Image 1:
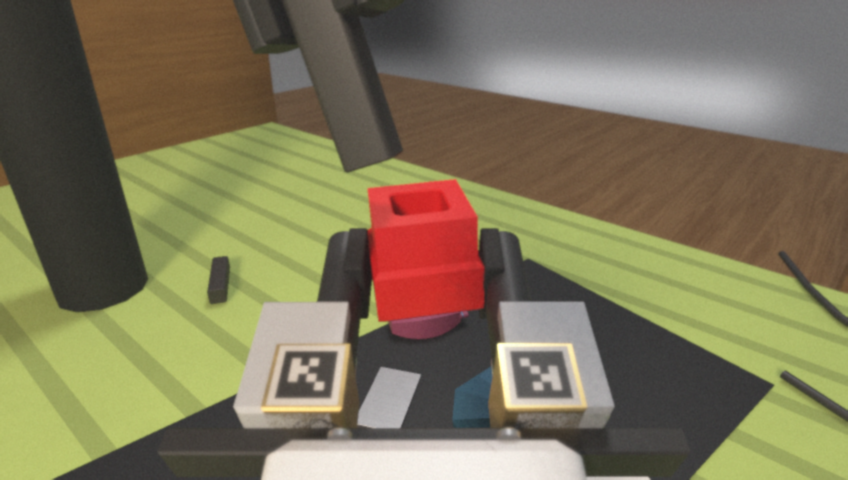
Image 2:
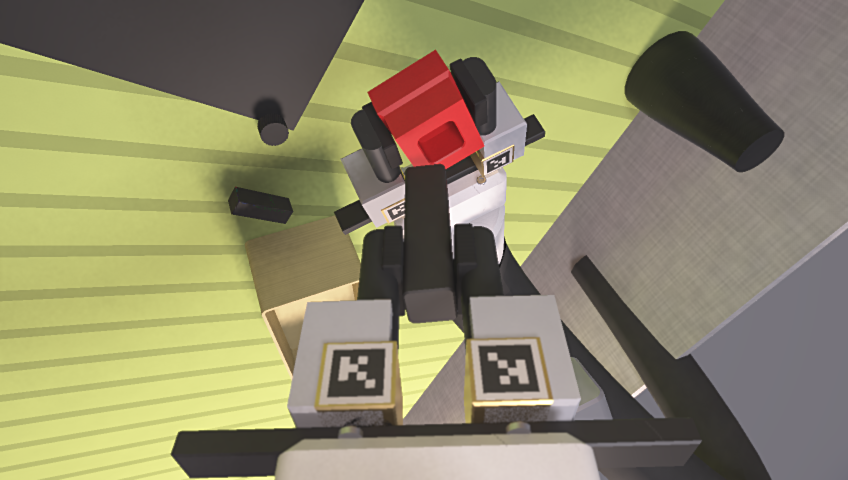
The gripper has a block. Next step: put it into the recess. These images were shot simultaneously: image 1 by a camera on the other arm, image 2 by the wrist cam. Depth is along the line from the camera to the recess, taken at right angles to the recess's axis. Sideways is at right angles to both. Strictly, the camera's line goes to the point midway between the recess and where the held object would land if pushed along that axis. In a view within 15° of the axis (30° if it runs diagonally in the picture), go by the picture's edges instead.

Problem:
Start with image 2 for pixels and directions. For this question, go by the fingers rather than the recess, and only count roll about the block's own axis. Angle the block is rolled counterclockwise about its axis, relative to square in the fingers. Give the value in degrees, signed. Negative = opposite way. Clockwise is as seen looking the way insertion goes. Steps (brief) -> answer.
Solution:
Across its tip, its midline runs from (408,182) to (445,178)
Square in the fingers, that would run from (408,181) to (445,180)
So it's rolled about 5° counterclockwise
Answer: 5
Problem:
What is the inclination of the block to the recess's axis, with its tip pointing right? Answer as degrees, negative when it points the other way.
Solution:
14
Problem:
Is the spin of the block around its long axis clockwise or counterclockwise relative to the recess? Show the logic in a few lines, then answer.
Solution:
Across its tip, its midline runs from (408,182) to (445,178)
Matched to the recess, that would run from (410,187) to (443,174)
So it's rolled about 18° clockwise
Answer: clockwise
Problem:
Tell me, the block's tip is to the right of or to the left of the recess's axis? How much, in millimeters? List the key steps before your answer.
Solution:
Tip at (426,180), recess at (442,143)
Gap along the axis ≈ 12.6 mm
Pushed straight in, it lands at (415,157)
Its miss has a component of 30.4 px left
Scale that way ≈ 2.68 px/mm
Offset = 30.4 / 2.68 = 11.3 mm
Answer: left, 11.3 mm
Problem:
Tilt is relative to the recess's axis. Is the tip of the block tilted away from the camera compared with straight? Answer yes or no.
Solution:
yes
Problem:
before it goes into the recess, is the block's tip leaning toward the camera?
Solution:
no
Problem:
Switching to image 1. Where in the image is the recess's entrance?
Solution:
(418,201)
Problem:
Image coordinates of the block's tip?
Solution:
(375,162)
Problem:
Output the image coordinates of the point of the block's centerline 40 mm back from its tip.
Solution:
(322,11)
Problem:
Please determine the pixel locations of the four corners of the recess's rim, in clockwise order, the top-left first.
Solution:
(389,193), (440,188), (450,209), (394,216)
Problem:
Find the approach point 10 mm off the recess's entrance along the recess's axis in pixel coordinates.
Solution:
(417,168)
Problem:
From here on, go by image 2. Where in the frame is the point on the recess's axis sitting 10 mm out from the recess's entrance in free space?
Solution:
(452,160)
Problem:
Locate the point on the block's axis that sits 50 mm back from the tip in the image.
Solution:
(430,284)
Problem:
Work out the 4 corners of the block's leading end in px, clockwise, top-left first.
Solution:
(406,167), (443,163), (446,193), (411,196)
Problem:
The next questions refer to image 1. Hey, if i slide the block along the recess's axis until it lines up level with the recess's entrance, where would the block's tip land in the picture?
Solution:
(379,204)
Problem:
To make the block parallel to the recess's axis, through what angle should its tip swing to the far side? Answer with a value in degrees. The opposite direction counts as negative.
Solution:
15
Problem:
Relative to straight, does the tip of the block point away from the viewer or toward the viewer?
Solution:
toward
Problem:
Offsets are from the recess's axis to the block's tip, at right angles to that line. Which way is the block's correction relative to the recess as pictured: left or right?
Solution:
Right
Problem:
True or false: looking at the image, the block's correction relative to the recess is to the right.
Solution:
True
